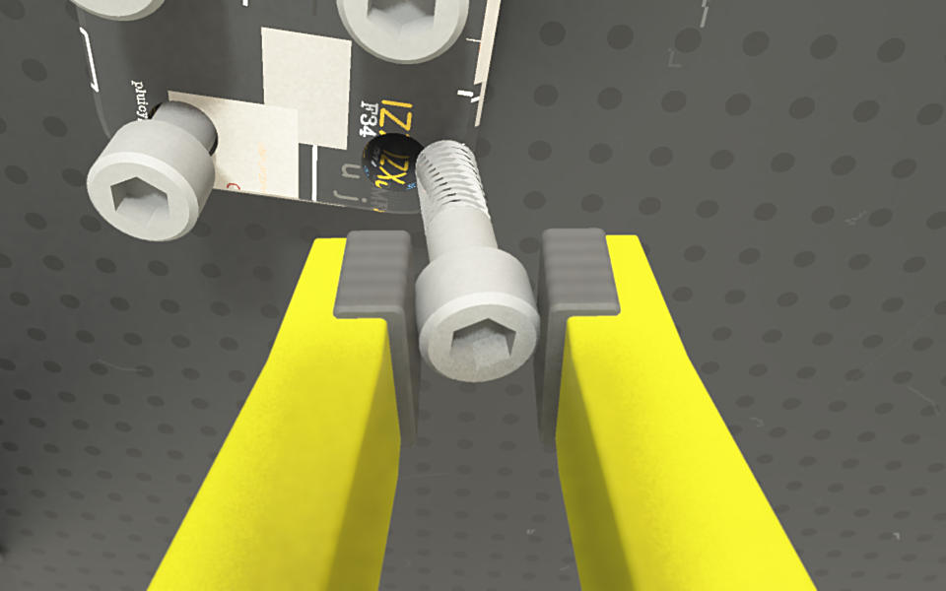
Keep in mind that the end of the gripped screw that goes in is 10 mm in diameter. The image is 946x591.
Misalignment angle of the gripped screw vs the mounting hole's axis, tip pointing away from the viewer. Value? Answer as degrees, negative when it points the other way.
+2
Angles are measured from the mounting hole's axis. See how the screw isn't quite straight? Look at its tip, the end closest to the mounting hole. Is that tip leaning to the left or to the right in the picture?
Left
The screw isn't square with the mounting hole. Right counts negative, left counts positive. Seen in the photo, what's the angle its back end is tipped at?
-10°
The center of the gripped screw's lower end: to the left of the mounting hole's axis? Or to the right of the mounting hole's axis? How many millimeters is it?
right, 8.0 mm
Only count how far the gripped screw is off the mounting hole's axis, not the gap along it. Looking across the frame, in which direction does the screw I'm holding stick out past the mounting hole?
To the right.
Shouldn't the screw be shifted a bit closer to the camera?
No
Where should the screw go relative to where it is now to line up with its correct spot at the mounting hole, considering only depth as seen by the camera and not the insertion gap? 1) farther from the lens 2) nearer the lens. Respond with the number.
1
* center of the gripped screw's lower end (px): [445, 165]
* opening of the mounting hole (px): [395, 163]
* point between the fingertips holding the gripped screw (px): [476, 303]
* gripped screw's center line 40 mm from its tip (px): [481, 338]
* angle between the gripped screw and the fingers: 8°
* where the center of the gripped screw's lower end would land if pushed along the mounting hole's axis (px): [445, 162]
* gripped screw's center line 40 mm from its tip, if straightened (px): [425, 342]
